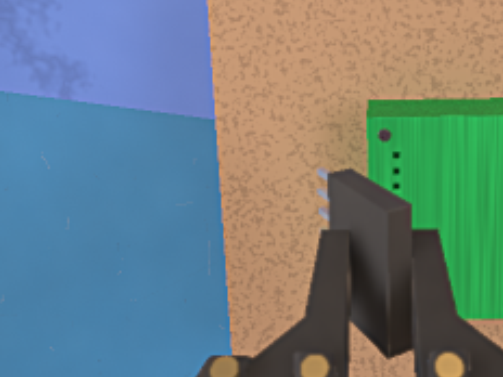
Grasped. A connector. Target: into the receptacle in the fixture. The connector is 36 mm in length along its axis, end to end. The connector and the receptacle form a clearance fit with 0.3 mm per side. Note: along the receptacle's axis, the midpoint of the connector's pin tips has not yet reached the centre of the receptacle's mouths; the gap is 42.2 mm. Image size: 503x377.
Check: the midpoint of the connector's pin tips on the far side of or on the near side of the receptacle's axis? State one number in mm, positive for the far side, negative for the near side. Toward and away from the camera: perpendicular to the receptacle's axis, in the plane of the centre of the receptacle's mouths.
-9.5

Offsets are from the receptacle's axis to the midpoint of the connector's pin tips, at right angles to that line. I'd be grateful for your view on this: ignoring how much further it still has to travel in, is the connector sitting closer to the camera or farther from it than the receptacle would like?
closer

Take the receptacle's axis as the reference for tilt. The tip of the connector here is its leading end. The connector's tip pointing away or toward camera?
away

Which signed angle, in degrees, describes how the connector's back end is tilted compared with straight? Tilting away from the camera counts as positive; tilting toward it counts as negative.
-2°

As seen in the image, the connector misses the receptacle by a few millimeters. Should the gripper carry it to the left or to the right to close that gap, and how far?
To the right, 20.4 mm

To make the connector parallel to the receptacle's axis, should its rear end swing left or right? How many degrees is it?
30° left

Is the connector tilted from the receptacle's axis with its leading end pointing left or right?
Left

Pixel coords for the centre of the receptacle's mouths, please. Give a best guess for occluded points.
(396, 194)

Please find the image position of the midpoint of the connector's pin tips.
(322, 220)

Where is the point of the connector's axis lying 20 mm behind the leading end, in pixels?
(361, 252)

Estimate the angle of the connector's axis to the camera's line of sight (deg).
34

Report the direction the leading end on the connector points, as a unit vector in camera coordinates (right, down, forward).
[-0.50, -0.15, 0.85]

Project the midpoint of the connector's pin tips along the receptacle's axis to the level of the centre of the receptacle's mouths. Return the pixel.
(333, 163)

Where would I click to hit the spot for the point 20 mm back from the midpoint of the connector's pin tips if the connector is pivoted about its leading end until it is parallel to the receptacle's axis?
(314, 259)

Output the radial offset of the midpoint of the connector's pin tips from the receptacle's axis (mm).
22.5
